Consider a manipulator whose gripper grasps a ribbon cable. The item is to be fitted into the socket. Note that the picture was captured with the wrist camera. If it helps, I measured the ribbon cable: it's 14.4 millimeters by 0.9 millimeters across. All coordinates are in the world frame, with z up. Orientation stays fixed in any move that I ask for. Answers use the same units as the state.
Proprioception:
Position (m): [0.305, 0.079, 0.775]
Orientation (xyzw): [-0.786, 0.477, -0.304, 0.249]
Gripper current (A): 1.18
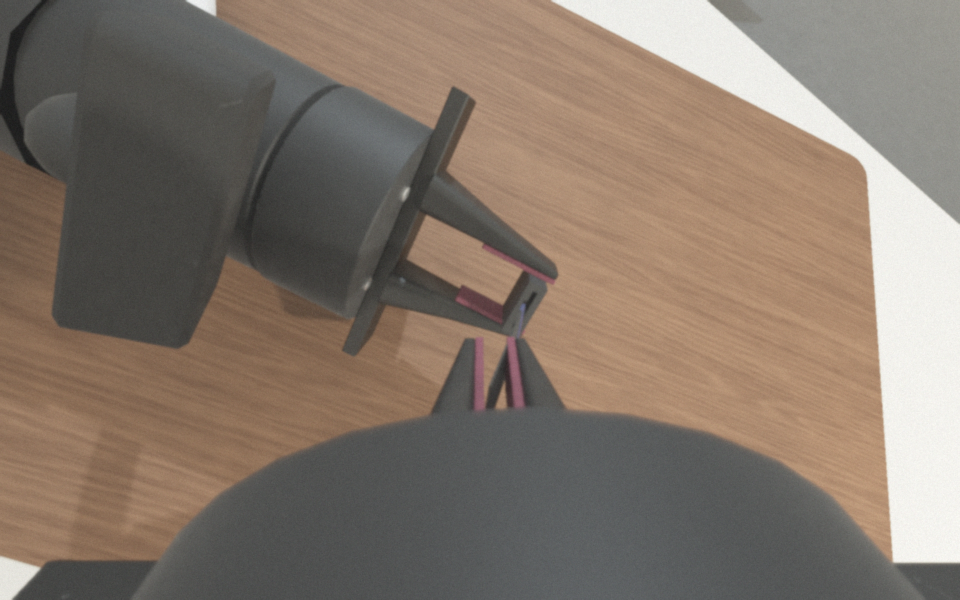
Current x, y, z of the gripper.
[0.305, 0.079, 0.775]
